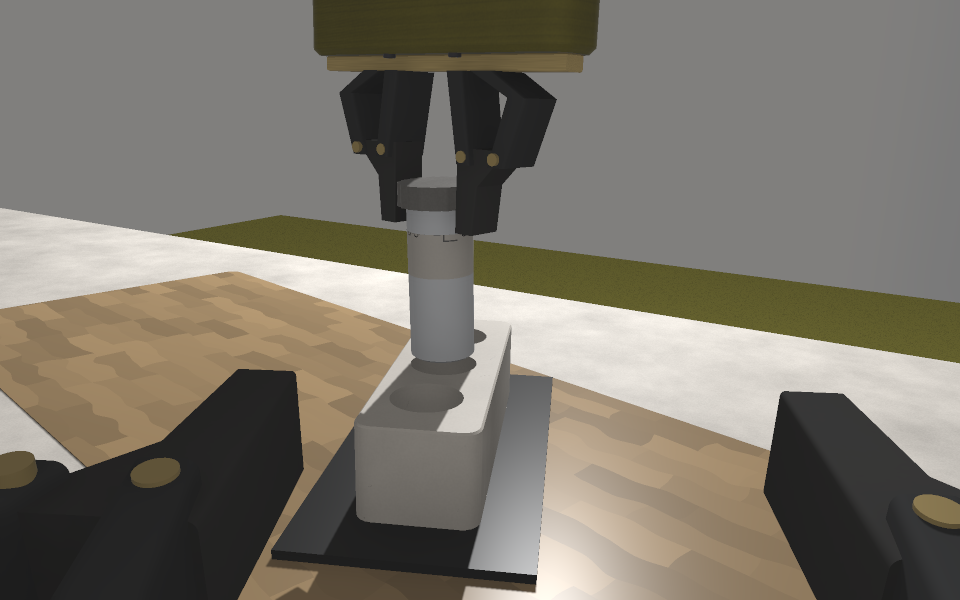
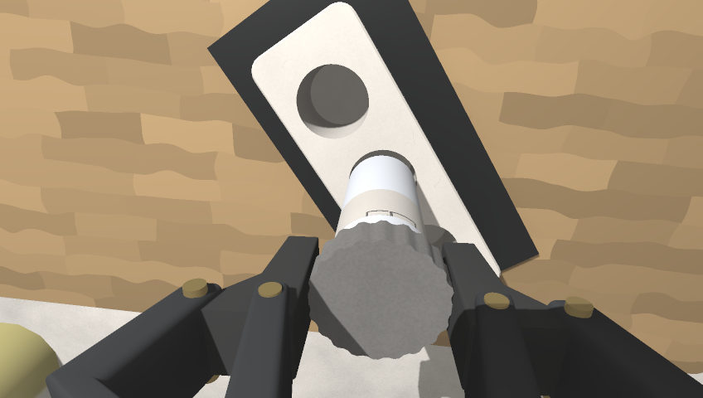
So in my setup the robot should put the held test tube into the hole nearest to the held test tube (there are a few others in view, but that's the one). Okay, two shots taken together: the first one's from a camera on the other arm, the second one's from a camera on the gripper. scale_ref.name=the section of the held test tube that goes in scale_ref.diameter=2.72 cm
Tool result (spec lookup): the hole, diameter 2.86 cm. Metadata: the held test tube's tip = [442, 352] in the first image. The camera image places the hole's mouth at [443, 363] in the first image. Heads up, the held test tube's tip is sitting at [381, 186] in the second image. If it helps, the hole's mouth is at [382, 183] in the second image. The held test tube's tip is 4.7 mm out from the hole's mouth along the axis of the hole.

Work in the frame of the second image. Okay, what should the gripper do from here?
It's lined up and straight, so slide it straight in.
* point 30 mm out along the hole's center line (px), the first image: [444, 296]
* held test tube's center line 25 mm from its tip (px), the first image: [441, 297]
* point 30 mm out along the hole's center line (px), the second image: [383, 211]
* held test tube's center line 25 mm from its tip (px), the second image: [381, 213]
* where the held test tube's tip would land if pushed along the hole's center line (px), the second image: [381, 183]
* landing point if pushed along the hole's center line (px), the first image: [442, 362]
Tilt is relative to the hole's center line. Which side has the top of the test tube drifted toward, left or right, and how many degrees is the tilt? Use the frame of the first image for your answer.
Left, 1.8°
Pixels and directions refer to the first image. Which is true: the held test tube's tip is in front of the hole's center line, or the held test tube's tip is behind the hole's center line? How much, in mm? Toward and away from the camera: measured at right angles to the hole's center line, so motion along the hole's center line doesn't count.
0.3 mm behind
